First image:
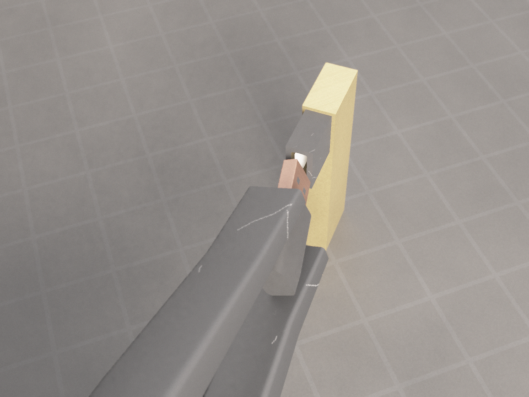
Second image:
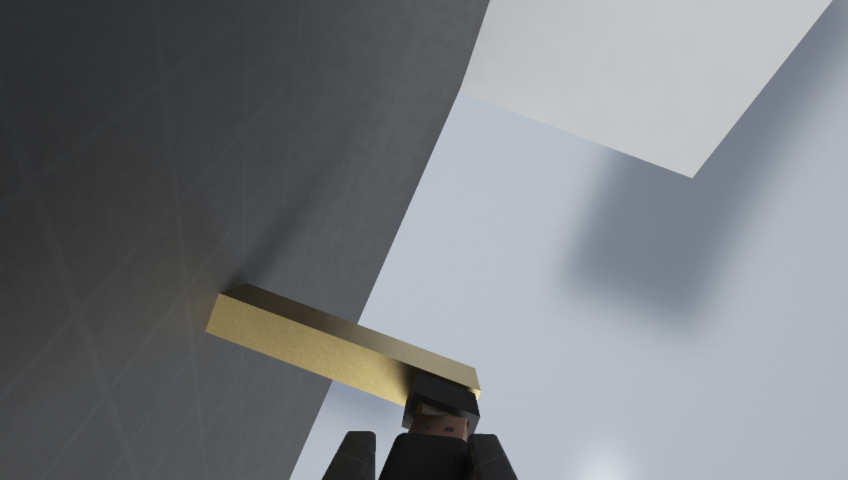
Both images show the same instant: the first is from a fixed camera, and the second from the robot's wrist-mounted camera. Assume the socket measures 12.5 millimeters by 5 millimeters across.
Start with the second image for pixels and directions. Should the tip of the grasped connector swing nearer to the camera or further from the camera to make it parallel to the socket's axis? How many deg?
8.7° further
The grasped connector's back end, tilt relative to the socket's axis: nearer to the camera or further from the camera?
further
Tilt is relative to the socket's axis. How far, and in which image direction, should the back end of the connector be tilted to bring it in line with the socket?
9.0° to the right
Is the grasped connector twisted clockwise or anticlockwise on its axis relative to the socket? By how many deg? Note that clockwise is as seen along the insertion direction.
19.1° anticlockwise
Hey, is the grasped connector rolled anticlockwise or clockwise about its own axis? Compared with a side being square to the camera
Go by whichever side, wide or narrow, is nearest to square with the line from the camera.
anticlockwise
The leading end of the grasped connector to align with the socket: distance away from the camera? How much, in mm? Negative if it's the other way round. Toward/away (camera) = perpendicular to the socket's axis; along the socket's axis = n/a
0.0
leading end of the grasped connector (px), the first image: [297, 171]
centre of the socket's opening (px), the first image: [298, 168]
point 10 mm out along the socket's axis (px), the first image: [286, 191]
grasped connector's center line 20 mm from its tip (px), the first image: [285, 226]
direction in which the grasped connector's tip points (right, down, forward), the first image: [0.19, -0.82, 0.54]
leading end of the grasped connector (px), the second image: [440, 424]
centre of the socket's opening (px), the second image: [440, 421]
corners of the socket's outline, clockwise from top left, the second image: [419, 402], [470, 421], [462, 441], [411, 422]
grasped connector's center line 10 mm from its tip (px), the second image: [433, 448]
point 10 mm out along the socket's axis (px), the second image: [441, 439]
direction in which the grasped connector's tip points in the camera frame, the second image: [0.18, -0.19, 0.96]
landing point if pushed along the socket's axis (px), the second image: [440, 422]
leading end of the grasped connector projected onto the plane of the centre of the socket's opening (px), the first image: [299, 168]
